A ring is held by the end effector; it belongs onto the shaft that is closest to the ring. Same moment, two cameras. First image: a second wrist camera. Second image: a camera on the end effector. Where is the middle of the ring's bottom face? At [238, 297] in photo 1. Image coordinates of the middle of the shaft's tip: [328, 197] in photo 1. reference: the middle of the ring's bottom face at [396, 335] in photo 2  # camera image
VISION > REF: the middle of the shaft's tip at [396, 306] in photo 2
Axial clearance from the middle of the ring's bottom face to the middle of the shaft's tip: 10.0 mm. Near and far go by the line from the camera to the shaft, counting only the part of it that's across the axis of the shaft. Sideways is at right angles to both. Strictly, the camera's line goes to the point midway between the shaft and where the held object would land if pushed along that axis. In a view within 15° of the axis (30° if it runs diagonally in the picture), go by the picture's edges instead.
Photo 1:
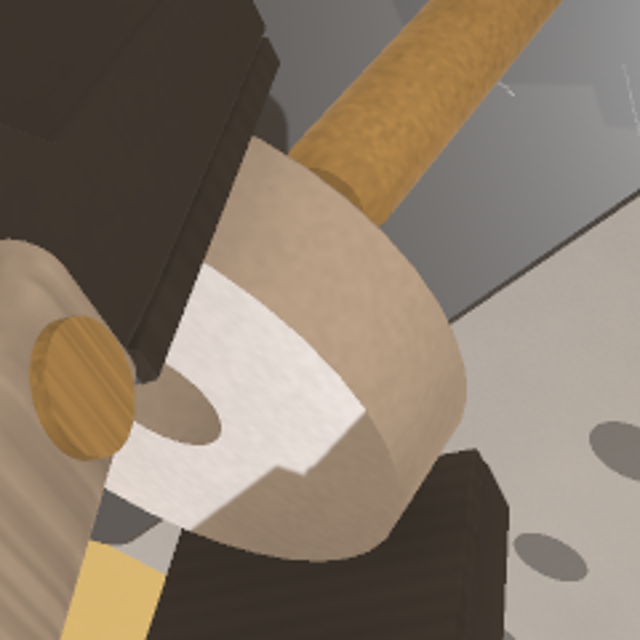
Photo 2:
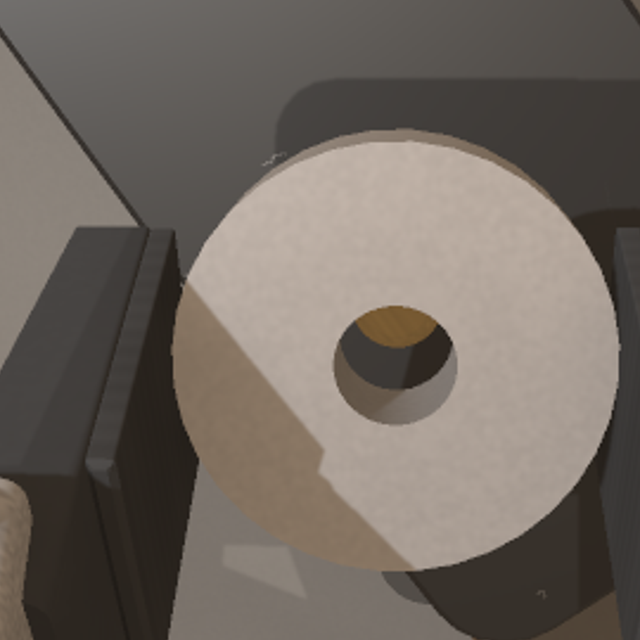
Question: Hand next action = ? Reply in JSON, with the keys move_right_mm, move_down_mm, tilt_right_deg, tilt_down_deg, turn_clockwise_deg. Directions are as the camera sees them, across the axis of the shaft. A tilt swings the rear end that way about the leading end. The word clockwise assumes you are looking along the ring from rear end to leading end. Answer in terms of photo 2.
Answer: {"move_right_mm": -0.1, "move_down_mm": 0.2, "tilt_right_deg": 0, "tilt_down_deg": 0, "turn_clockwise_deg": 0}
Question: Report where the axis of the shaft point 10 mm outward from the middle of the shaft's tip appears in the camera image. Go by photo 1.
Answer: [241, 298]
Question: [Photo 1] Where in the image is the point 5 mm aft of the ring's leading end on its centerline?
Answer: [189, 354]
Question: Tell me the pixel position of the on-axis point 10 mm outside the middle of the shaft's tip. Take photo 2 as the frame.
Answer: [395, 337]
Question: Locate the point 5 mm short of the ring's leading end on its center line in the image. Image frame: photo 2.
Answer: [395, 353]
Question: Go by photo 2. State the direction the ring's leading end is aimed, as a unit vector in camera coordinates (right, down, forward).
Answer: [0.04, -0.18, 0.98]
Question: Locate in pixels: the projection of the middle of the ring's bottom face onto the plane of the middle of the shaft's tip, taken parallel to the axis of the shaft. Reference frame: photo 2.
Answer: [397, 304]
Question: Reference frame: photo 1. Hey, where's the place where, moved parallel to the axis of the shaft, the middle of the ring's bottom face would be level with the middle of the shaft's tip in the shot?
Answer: [326, 196]
